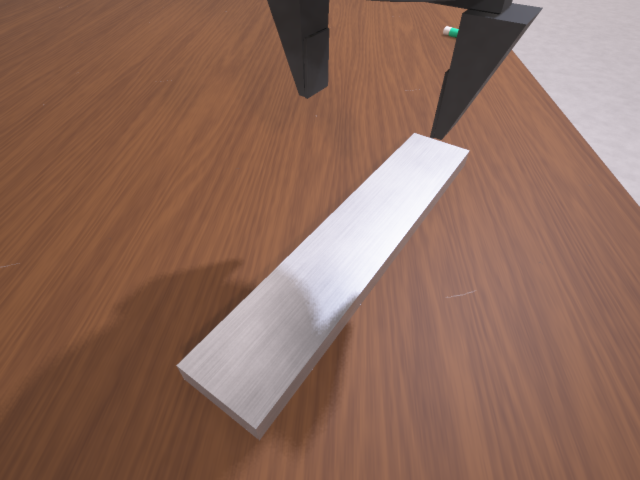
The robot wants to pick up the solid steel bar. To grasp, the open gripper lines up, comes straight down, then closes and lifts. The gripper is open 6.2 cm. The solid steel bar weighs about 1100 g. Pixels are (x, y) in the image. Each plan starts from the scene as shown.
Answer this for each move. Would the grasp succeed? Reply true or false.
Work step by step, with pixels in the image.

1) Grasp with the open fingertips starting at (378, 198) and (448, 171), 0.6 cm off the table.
Way in: a finger hits the solid steel bar at (456, 167).
Answer: false

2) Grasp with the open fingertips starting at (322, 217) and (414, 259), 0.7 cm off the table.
Way in: clear.
The fingers overlap it by 0.6 cm from their tips.
Width at the pads: 4.4 cm
Once gripped, the pads press on it head-on.
Weight: about 1100 g
Center of mass: (362, 236), 0.2 cm horizontally from the middle of where it's gripped
The pads can hold that.
Answer: true

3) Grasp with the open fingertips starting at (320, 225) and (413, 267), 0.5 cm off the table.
Way in: clear.
The fingers overlap it by 0.7 cm from their tips.
Width at the pads: 4.4 cm
Once gripped, the pads press on it head-on.
Weight: about 1100 g
Center of mass: (362, 236), 0.4 cm horizontally from the middle of where it's gripped
The pads can hold that.
Answer: true

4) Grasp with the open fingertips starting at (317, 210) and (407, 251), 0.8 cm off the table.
Way in: clear.
The fingers overlap it by 0.5 cm from their tips.
Width at the pads: 4.4 cm
Once gripped, the pads press on it head-on.
Weight: about 1100 g
Center of mass: (362, 236), 0.3 cm horizontally from the middle of where it's gripped
The pads can hold that.
Answer: true

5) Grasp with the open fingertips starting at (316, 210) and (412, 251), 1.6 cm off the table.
Way in: clear.
Between the pads: nothing. They close 0.3 cm short of it.
Answer: false

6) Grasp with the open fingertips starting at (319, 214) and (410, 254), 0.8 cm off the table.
Way in: clear.
The fingers overlap it by 0.5 cm from their tips.
Width at the pads: 4.4 cm
Once gripped, the pads press on it head-on.
Weight: about 1100 g
Center of mass: (362, 236), 0.2 cm horizontally from the middle of where it's gripped
The pads can hold that.
Answer: true
